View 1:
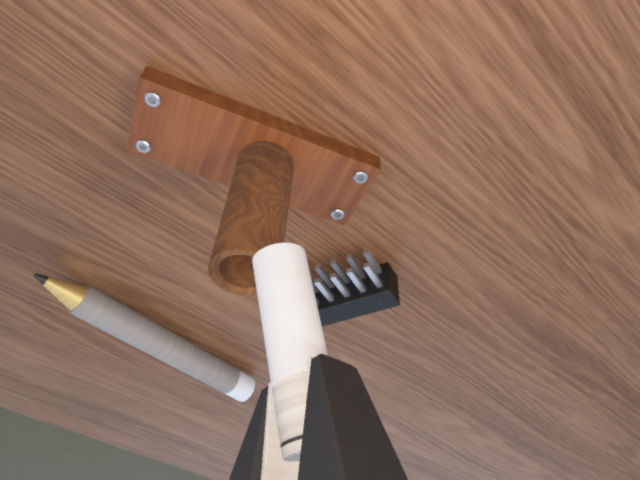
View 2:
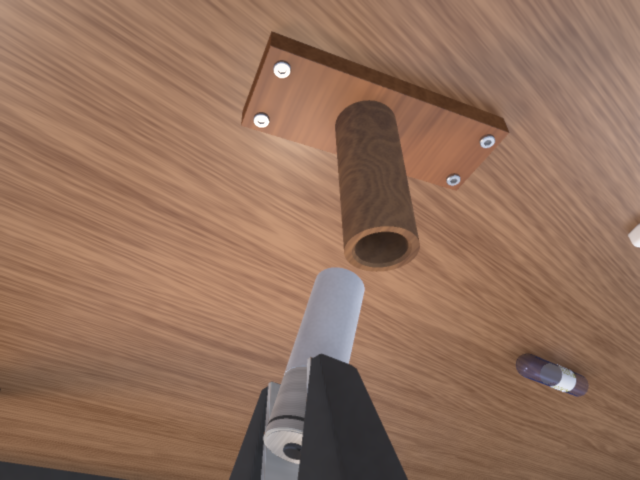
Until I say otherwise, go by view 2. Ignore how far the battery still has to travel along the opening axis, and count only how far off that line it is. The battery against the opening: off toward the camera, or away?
away

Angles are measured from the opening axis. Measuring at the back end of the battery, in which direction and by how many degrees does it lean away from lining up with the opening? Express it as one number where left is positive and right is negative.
+13°

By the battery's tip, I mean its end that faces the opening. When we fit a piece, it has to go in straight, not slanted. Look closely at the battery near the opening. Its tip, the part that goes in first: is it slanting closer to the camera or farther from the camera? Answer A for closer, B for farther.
B

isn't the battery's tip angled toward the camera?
no

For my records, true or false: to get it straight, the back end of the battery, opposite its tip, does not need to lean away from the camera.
False

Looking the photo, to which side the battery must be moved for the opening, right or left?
Right
